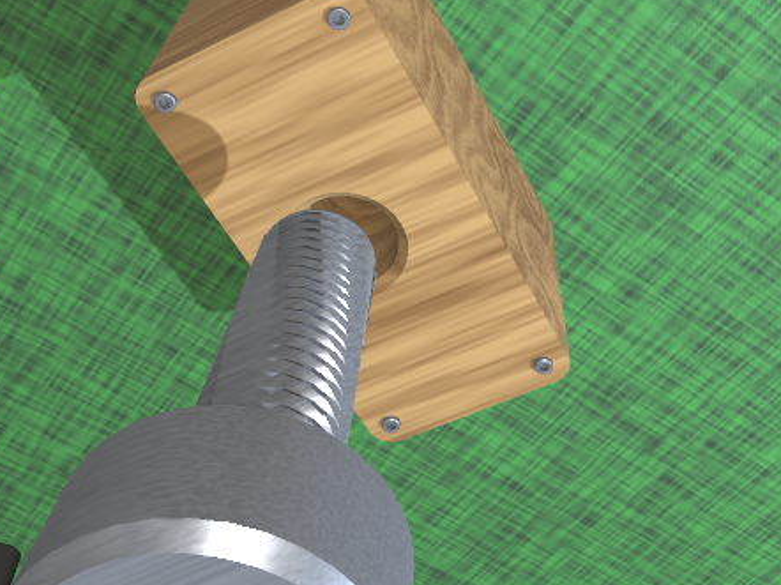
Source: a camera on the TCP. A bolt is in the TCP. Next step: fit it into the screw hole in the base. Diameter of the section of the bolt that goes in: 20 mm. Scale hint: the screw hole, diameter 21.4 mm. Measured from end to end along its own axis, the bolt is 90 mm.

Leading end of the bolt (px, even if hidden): (318, 261)
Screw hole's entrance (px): (343, 247)
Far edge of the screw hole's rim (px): (335, 291)
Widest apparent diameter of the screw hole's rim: 109 px
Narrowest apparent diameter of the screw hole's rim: 90 px
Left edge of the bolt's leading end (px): (264, 250)
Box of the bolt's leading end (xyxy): [263, 211, 372, 309]
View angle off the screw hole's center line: 34 deg
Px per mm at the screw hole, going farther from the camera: 4.2
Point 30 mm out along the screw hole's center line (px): (327, 342)
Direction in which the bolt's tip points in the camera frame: [0.00, -0.37, 0.93]
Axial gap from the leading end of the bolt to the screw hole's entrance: 30.3 mm
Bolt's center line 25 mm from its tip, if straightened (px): (298, 357)
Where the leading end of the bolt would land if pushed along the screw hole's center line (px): (336, 171)
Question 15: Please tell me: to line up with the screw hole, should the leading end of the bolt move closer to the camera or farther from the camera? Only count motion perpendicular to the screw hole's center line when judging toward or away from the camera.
Farther
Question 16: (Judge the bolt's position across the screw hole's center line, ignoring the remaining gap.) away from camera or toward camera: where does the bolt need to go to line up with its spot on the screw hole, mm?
away from camera, 16.7 mm
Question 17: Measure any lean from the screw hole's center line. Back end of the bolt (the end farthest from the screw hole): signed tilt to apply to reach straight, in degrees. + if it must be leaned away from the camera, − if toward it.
8°
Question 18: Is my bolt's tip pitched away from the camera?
Yes.
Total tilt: 8 deg
